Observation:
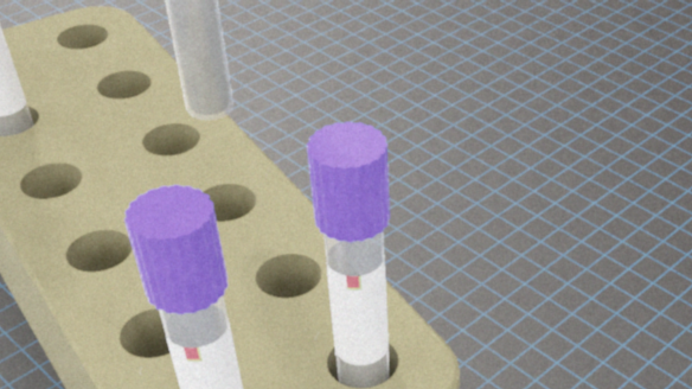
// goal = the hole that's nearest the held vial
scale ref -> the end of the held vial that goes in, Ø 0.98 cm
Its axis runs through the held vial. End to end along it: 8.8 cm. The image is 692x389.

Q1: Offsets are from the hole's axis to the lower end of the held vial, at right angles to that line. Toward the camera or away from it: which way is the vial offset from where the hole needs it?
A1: Away

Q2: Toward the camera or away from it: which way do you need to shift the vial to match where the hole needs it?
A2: Toward

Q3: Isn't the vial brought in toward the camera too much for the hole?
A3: No

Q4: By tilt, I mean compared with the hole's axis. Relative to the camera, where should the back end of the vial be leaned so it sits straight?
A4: Toward the camera

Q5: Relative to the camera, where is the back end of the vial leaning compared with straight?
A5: Away from the camera

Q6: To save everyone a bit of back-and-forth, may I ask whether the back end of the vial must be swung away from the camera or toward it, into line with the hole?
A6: Toward
